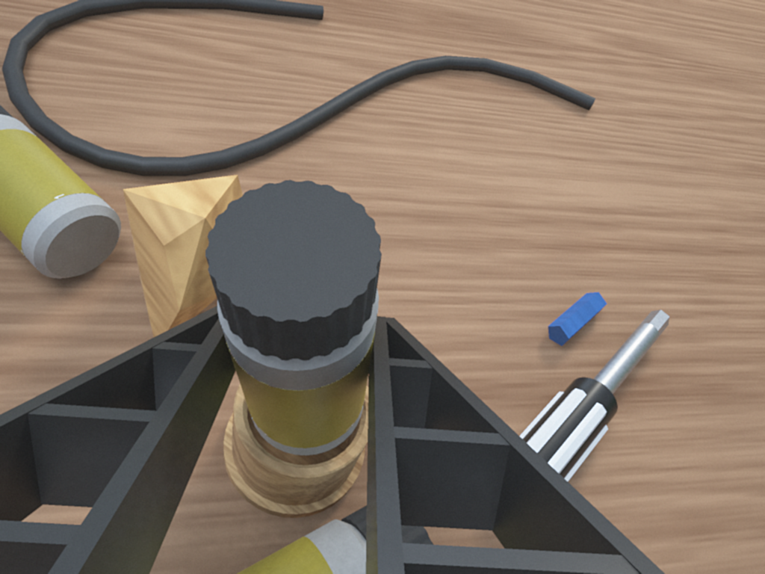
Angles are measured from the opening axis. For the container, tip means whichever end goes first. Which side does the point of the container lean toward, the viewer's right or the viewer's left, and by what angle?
The viewer's right, 7°
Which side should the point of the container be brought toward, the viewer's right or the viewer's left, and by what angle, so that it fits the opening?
The viewer's left, 7°
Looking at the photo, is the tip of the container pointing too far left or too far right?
It's pointing too far right.
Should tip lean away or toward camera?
toward
